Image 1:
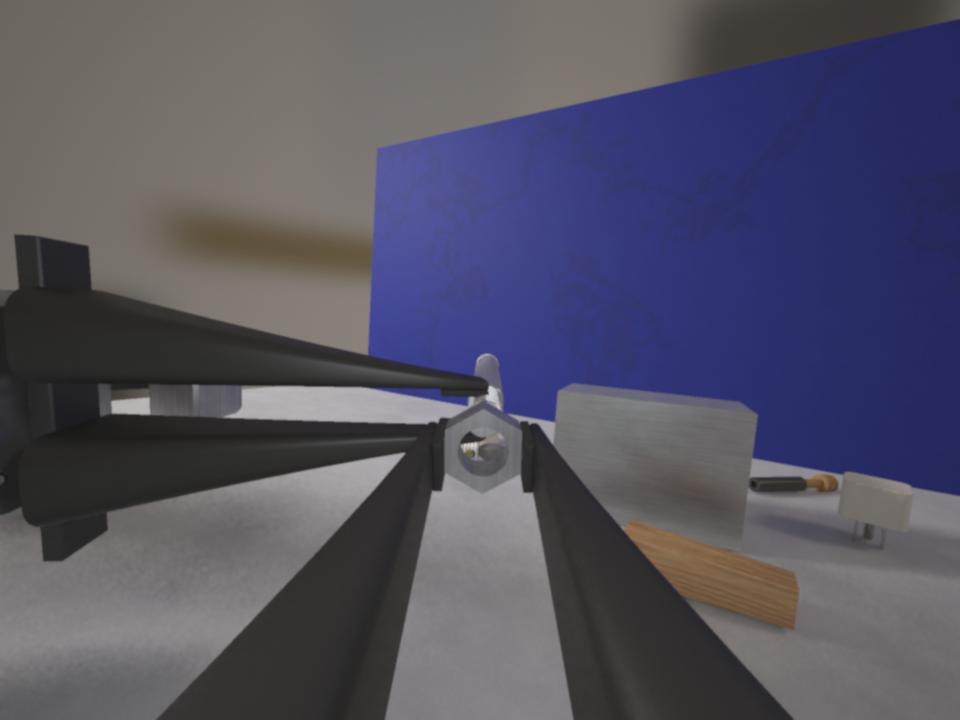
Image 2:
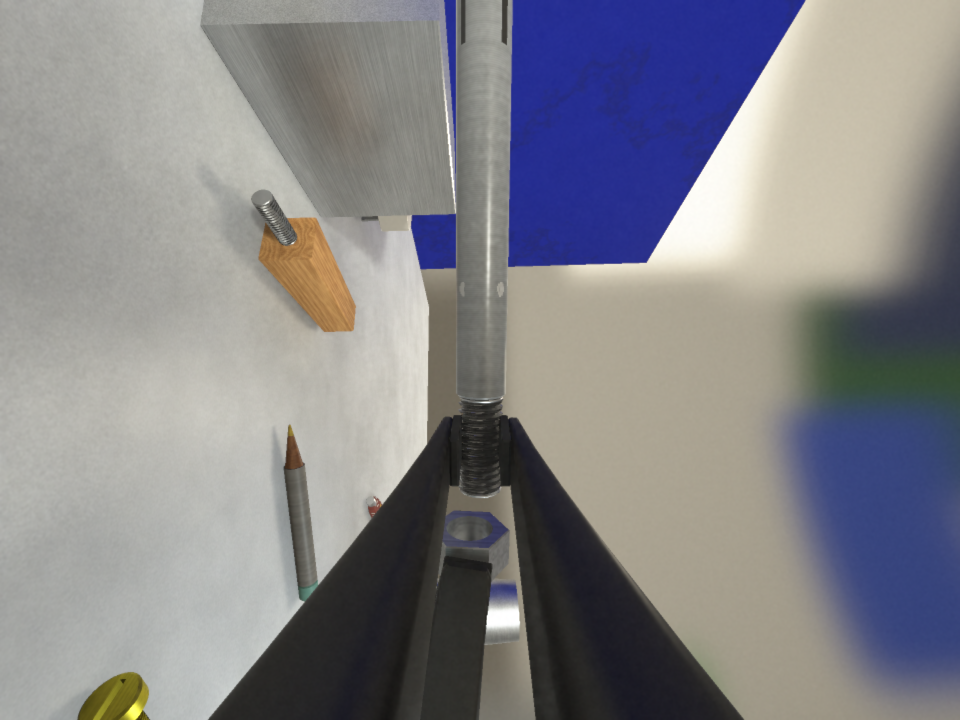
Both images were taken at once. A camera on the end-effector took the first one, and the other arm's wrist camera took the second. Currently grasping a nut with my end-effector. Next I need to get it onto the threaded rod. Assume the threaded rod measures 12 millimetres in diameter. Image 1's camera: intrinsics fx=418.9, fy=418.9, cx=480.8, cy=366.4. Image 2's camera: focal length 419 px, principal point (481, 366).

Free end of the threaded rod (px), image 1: (484, 419)
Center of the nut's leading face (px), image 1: (483, 439)
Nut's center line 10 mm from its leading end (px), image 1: (483, 452)
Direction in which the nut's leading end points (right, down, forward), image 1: [0.01, -0.14, 0.99]
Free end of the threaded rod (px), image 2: (480, 489)
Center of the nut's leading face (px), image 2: (469, 527)
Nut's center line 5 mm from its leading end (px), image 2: (469, 544)
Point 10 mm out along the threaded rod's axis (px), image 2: (479, 523)
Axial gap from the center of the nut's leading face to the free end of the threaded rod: 11.3 mm
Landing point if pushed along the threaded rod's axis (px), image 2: (469, 489)
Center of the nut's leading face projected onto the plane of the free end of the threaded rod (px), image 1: (483, 428)

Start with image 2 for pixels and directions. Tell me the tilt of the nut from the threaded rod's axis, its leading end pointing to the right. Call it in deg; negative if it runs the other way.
+1.0

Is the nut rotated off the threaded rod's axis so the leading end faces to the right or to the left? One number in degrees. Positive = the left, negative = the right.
-1.0

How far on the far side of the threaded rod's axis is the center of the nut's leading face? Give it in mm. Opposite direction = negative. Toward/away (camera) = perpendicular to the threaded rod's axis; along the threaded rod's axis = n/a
-0.1

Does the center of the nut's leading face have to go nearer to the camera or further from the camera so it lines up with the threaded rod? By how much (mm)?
Further, 0.1 mm

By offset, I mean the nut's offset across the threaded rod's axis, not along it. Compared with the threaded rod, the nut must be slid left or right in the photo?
Right

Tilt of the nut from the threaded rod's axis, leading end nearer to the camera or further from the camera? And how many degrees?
Nearer, 0.7°

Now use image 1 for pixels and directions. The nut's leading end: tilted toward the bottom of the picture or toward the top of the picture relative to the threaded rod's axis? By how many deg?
Up, 1.0°
